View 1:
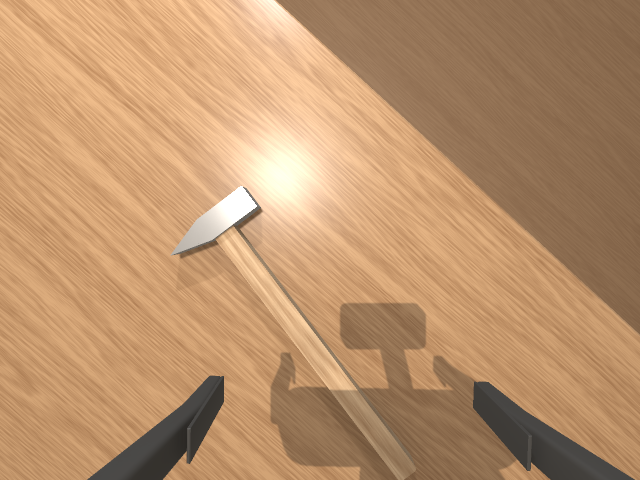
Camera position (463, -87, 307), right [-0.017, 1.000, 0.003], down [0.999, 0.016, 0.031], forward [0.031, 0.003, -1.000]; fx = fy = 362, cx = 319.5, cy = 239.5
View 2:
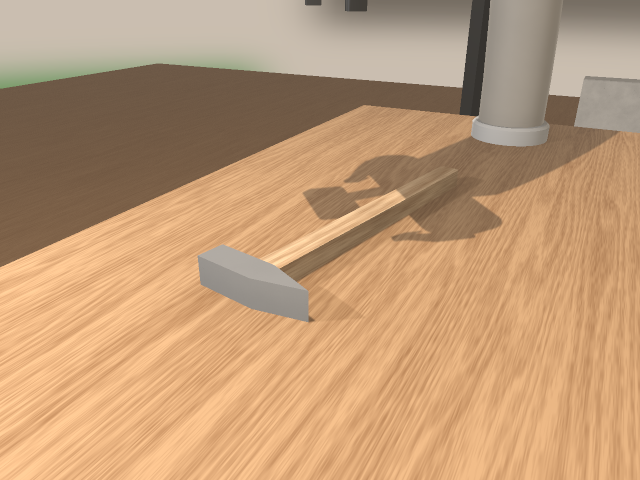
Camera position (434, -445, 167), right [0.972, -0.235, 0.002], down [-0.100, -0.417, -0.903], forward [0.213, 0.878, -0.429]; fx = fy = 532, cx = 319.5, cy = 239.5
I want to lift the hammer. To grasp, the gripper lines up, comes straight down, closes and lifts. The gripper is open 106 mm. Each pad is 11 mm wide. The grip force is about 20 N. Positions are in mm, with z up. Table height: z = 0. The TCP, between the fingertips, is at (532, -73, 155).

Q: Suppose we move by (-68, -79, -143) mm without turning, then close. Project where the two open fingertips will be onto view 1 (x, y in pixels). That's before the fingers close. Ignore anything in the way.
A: (173, 227) and (303, 230)

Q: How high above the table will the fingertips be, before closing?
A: 11 mm

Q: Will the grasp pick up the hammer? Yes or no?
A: Yes
